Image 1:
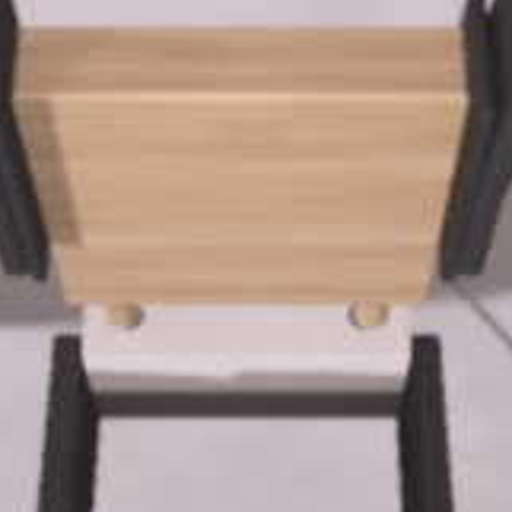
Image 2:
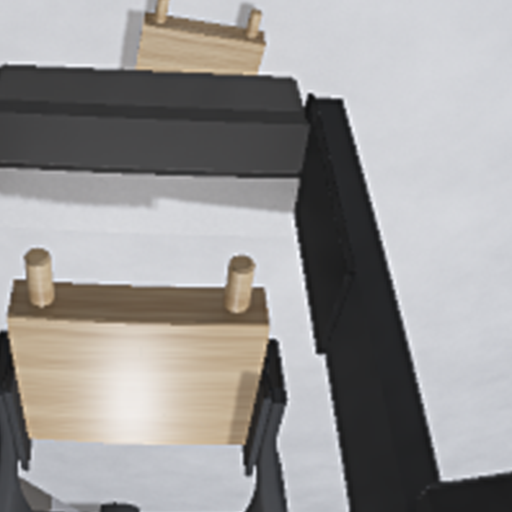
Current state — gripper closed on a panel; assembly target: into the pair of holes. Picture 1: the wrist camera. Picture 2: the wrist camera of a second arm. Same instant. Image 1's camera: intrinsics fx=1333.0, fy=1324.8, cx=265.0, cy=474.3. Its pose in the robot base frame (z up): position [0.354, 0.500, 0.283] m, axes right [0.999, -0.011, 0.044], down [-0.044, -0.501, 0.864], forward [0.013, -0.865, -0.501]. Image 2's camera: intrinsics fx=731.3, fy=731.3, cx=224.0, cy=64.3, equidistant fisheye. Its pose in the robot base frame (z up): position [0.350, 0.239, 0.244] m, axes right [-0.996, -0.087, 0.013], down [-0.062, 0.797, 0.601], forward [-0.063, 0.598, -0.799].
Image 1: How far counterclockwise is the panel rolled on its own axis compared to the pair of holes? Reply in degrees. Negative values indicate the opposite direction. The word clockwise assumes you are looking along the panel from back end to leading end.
0
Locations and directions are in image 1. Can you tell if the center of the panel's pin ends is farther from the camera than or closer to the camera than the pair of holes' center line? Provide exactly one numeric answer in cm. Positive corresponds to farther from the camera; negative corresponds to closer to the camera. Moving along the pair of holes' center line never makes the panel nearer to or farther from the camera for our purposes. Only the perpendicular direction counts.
-0.5
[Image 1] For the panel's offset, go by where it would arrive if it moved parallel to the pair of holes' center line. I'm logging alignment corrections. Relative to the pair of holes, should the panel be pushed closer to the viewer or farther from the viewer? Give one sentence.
It should be pushed farther from the viewer.
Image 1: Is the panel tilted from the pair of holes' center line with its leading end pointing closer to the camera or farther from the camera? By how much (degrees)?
0°
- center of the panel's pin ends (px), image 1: (247, 317)
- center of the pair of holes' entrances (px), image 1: (246, 315)
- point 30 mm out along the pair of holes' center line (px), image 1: (243, 203)
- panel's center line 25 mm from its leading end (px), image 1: (244, 221)
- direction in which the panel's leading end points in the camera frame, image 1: [0.00, 0.39, 0.92]
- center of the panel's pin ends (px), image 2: (139, 259)
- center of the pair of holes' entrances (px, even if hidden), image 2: (142, 207)
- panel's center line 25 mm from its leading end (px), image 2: (138, 346)
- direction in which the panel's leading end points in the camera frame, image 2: [0.09, -0.87, -0.49]
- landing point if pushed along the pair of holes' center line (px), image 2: (140, 226)
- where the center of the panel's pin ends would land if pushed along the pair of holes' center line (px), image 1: (247, 343)
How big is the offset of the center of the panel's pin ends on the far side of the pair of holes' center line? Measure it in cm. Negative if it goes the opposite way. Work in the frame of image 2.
-0.5
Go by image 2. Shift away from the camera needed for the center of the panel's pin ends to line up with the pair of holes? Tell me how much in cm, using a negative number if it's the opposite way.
0.5
